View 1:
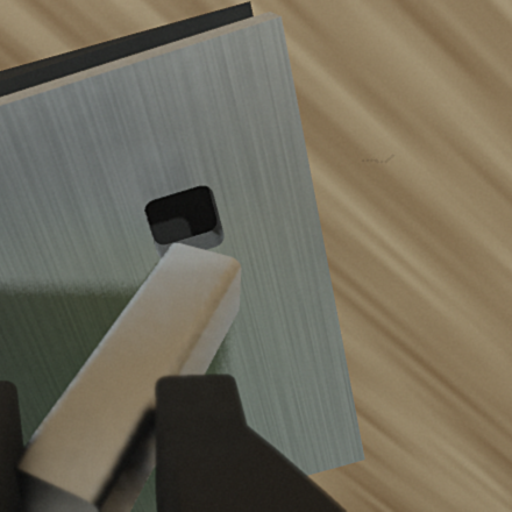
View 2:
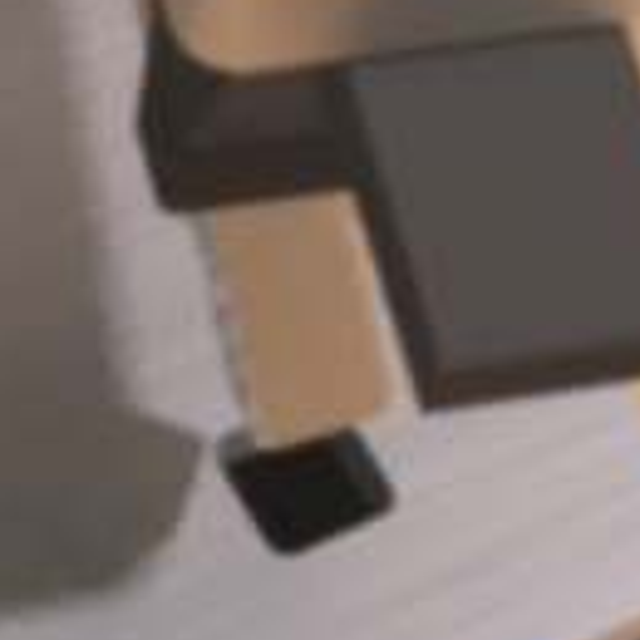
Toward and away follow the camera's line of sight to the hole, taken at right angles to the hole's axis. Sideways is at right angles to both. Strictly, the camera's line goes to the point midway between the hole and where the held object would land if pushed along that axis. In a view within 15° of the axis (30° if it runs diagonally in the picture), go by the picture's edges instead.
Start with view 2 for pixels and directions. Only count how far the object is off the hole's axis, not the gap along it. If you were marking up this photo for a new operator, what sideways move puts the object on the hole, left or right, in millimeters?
Right, 1.7 mm

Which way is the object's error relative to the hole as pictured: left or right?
Left

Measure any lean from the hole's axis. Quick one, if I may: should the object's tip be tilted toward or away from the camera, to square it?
Away

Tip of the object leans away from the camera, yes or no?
No

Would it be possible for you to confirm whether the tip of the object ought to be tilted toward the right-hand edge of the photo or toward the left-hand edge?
It ought to be tilted toward the left-hand edge.

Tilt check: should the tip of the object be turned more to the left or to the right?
left

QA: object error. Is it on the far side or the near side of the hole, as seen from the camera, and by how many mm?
Near side, 1.9 mm

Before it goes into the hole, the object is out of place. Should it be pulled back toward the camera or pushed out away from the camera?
Pushed out

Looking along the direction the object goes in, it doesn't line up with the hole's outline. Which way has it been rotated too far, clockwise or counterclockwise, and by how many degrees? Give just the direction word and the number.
clockwise 15.4

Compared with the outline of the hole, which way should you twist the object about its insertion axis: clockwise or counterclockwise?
Twist it counterclockwise.

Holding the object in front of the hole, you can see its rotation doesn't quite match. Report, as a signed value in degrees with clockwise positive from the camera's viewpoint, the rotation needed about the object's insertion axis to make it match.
-15.4 degrees
